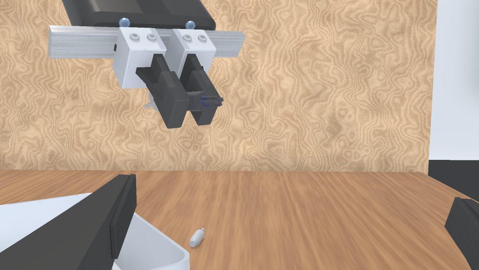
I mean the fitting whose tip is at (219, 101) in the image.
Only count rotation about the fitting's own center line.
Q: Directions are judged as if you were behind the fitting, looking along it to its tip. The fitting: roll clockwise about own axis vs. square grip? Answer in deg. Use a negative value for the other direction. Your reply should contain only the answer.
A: +19

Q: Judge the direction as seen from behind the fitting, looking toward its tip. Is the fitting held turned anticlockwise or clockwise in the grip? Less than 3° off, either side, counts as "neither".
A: Clockwise
